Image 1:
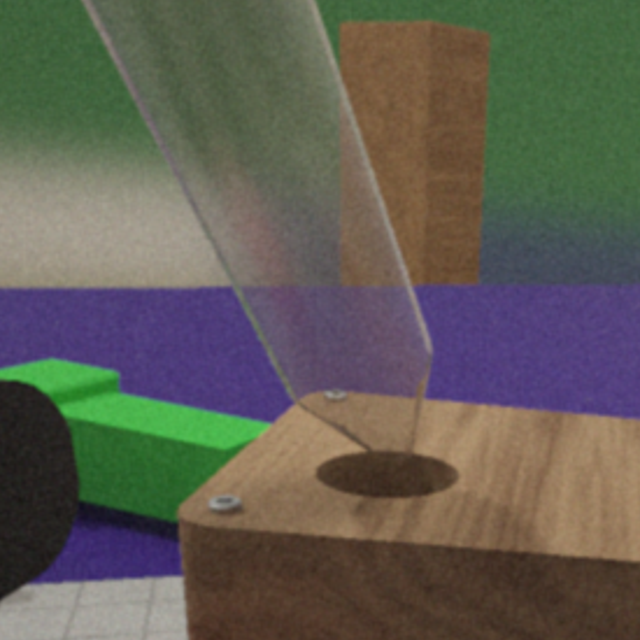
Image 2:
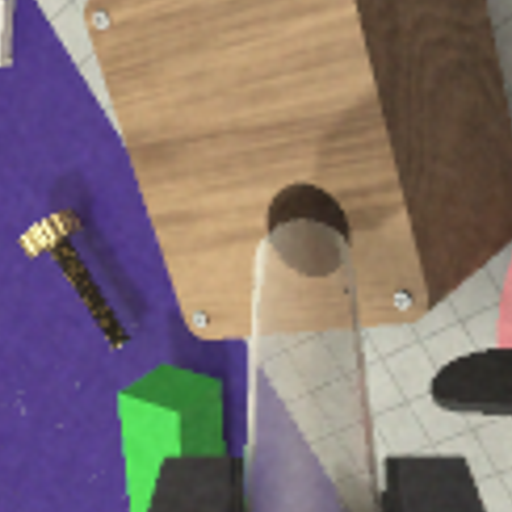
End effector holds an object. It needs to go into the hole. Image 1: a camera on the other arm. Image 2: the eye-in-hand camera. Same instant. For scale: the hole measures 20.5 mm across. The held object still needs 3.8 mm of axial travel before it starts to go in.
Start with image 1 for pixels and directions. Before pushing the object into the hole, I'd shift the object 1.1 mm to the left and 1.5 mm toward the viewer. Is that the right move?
No. That move goes the wrong way. Tilt the object's back end 17° to the right and 28° away from the viewer, pivoting on its tip. Shift the object 1.1 mm to the left and 1.5 mm away from the viewer. Then push it straight in.
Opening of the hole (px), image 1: (388, 473)
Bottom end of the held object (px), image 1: (396, 452)
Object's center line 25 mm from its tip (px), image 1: (339, 317)
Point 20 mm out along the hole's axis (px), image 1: (390, 337)
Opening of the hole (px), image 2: (308, 231)
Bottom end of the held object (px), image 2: (301, 230)
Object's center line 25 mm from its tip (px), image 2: (304, 284)
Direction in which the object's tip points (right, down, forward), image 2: [0.00, -0.57, 0.82]
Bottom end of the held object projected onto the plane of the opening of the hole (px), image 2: (311, 224)
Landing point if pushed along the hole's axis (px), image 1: (396, 476)
